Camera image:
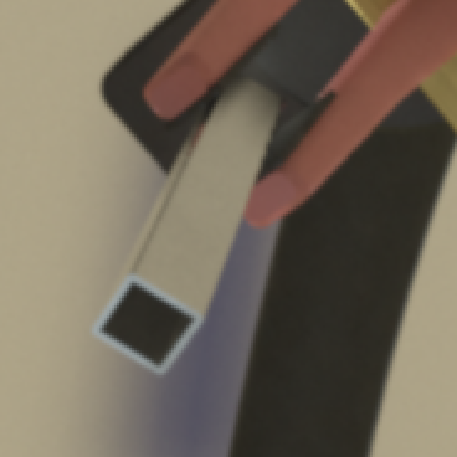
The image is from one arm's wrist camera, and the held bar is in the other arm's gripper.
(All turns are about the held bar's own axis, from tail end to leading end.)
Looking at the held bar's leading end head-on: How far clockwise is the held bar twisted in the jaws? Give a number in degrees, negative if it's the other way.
-17
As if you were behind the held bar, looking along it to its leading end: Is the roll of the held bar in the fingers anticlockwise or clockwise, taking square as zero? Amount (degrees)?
clockwise, 17°
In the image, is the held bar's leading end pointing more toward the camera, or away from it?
toward
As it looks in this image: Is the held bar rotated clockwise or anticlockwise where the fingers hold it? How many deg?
anticlockwise, 17°
